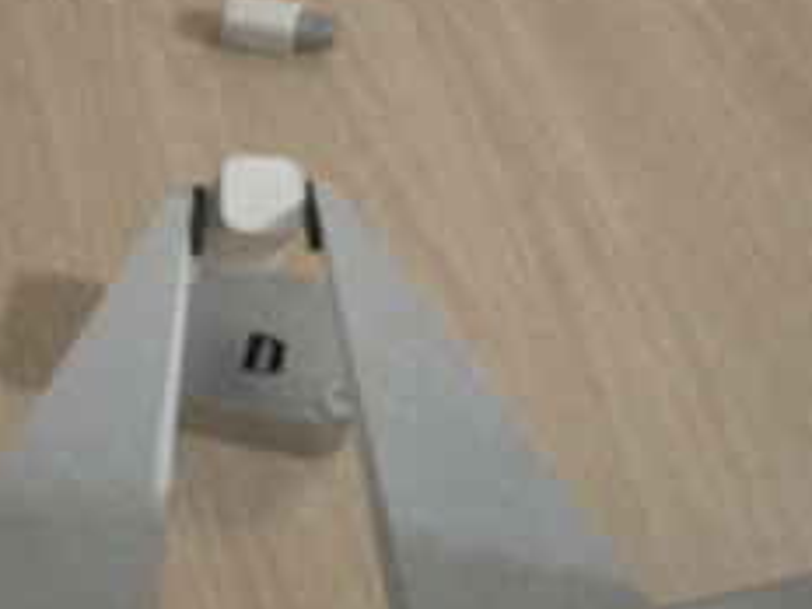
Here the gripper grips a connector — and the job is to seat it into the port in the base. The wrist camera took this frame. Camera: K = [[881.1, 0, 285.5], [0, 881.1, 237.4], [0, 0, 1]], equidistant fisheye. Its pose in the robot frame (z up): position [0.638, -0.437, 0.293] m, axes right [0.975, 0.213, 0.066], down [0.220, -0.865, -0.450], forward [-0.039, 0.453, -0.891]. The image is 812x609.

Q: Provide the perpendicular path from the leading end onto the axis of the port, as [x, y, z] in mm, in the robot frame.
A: [10.1, -6.5, 0.0]
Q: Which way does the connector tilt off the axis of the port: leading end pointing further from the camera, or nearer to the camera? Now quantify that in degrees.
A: Further, 7°
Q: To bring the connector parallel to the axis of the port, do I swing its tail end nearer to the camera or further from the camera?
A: Further
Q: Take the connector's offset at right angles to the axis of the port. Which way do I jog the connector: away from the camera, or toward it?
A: toward
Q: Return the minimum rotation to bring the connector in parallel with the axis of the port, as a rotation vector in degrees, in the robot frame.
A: [-4, -12, 0]
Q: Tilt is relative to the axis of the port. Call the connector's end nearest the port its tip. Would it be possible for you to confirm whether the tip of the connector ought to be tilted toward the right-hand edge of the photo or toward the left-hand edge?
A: It ought to be tilted toward the right-hand edge.
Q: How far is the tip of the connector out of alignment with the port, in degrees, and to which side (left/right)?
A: 11 degrees, left
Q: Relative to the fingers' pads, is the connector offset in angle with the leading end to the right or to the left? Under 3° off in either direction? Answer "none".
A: Left
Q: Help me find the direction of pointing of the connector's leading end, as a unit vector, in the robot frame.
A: [-0.20, 0.08, -0.98]
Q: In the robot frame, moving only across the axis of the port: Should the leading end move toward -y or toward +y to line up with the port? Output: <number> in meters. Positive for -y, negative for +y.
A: 0.0065
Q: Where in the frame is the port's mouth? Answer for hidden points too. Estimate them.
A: (264, 354)
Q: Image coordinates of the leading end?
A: (223, 261)
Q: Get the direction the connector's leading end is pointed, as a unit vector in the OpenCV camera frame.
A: [-0.25, 0.33, 0.91]
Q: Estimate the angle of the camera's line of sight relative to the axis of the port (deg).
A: 19°
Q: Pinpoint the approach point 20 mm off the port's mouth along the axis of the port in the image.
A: (269, 317)
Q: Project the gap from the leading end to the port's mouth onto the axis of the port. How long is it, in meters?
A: 0.0247 m
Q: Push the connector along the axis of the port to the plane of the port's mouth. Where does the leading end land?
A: (223, 313)
